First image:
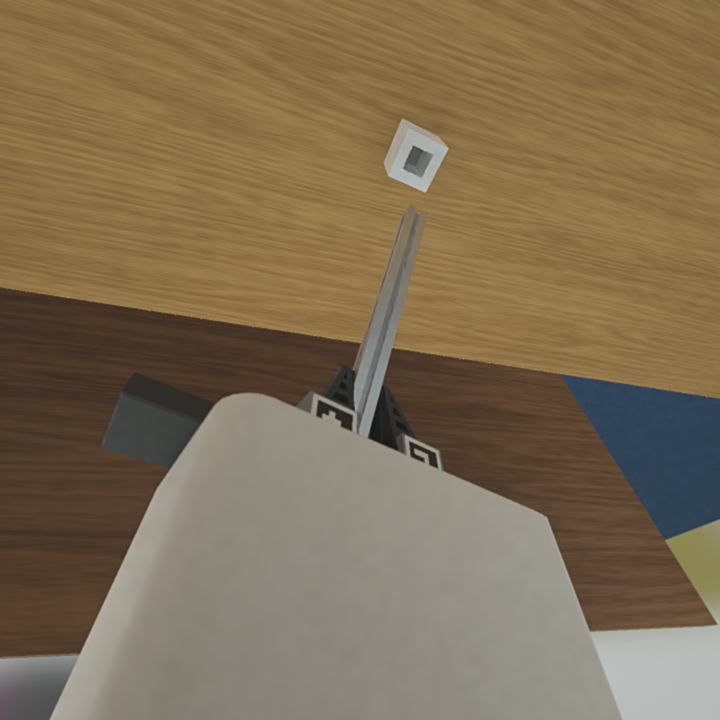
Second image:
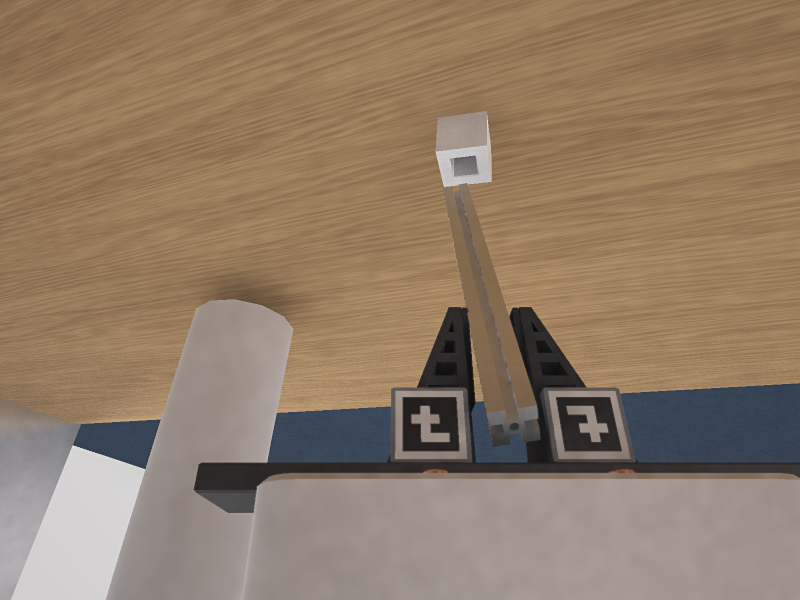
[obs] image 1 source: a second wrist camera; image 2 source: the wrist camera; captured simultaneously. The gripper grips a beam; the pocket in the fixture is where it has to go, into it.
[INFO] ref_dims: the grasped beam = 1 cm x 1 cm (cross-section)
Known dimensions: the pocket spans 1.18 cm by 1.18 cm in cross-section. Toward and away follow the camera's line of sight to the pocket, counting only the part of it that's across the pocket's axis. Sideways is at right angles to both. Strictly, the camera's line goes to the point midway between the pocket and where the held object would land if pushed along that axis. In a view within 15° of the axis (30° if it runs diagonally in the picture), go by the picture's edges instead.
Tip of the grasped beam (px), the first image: (414, 216)
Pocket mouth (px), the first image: (417, 162)
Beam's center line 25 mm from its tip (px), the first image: (402, 254)
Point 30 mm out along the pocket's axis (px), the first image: (429, 182)
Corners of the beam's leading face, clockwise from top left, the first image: (410, 203), (428, 213), (418, 227), (400, 218)
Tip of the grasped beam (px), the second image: (456, 196)
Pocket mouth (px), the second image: (464, 167)
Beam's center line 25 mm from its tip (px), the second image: (463, 221)
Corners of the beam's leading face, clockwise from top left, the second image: (442, 187), (467, 182), (470, 205), (446, 210)
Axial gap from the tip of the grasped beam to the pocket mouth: 32.0 mm
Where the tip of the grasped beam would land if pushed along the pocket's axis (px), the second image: (458, 142)
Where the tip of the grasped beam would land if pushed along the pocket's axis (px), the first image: (404, 191)
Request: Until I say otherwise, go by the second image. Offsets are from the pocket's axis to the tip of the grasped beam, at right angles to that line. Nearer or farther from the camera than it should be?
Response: nearer
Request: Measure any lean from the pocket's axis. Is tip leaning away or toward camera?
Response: away
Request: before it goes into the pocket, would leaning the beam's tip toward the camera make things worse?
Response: no
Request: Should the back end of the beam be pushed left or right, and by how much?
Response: Left, 6°
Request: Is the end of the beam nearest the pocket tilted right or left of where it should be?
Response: left
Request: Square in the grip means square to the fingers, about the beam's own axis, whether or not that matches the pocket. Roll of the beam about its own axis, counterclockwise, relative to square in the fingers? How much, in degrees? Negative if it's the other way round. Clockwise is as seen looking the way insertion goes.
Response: 12
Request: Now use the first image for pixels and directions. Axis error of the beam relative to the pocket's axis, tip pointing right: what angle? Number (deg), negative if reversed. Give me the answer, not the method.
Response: 26
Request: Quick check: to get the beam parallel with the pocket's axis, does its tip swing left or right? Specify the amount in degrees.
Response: 26° left
